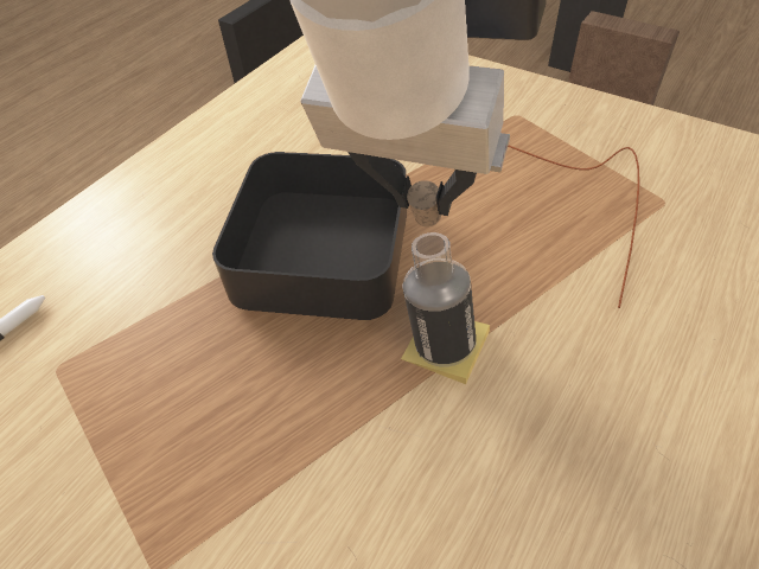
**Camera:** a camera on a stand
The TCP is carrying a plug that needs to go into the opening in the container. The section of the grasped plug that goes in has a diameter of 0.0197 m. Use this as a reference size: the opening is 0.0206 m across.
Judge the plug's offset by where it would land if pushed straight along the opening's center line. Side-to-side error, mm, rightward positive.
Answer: 1.5 mm
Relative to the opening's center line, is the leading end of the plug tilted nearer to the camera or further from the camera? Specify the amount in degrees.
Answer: 22° further
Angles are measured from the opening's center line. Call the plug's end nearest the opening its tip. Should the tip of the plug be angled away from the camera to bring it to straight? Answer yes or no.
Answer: no
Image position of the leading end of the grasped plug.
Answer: [427, 214]
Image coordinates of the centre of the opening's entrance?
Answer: [430, 245]
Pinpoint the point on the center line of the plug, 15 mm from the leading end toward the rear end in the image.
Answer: [425, 203]
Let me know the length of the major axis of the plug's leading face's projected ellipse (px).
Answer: 27
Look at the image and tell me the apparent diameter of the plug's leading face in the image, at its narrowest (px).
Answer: 23
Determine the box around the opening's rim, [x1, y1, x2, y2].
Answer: [415, 235, 445, 255]
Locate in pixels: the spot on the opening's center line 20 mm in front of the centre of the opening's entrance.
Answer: [427, 223]
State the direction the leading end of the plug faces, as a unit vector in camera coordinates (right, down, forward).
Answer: [0.18, 0.37, 0.91]
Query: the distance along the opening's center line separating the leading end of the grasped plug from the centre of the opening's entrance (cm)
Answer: 2.79
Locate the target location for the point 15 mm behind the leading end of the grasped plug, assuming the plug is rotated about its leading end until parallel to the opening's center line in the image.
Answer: [425, 197]
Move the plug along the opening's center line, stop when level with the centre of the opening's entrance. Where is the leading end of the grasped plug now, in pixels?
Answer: [432, 245]
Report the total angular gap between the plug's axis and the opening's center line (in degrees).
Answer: 22
